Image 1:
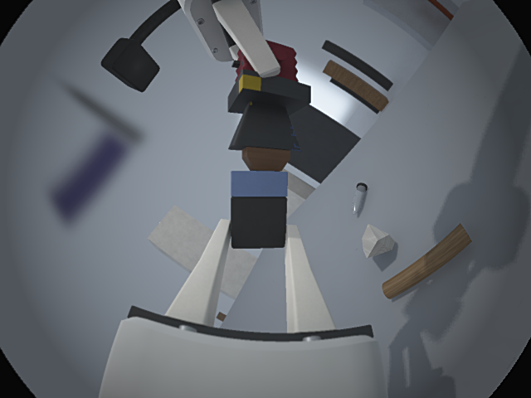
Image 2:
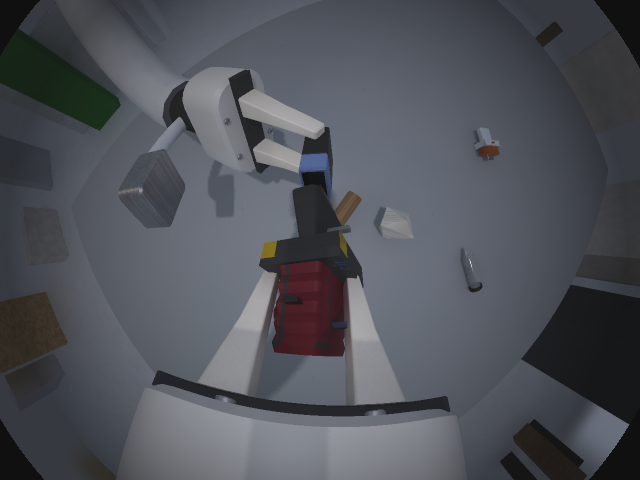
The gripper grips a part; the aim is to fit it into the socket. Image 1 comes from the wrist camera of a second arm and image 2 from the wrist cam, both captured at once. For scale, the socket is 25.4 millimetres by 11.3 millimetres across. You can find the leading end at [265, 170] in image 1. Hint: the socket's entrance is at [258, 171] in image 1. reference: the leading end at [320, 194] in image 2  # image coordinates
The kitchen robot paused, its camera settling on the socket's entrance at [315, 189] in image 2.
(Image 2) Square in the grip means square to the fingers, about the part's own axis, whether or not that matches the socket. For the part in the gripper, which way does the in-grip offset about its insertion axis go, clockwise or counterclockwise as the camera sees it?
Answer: counterclockwise
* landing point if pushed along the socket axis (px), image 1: [265, 171]
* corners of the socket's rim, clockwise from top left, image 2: [301, 172], [324, 171], [328, 203], [309, 204]
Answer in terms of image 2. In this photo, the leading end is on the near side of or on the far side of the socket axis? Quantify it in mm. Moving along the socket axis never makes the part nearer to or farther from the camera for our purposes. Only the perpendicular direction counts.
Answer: 4 mm to the far side
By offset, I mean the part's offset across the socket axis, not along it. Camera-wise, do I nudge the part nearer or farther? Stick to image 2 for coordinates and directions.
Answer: nearer
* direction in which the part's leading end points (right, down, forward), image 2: [0.05, -0.86, 0.50]
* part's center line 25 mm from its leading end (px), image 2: [318, 234]
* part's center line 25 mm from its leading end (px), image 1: [266, 125]
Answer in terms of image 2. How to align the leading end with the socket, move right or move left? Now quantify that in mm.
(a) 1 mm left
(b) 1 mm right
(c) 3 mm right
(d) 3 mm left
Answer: d
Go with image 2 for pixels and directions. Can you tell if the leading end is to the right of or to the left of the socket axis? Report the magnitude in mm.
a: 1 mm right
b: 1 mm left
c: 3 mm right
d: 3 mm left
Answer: c
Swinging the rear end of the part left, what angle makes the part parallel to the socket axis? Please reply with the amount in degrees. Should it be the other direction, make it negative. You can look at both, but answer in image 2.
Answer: 1.4
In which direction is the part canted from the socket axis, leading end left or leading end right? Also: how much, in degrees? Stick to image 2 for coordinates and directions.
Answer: 1.4 degrees left
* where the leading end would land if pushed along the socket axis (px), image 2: [320, 194]
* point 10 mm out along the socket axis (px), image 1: [258, 152]
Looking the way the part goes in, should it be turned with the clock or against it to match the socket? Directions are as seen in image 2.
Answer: With it
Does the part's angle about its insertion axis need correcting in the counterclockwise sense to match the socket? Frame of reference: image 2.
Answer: No.
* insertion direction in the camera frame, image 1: [-0.02, 1.00, 0.09]
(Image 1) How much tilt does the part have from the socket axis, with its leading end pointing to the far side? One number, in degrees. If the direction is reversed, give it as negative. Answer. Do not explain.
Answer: -1.4
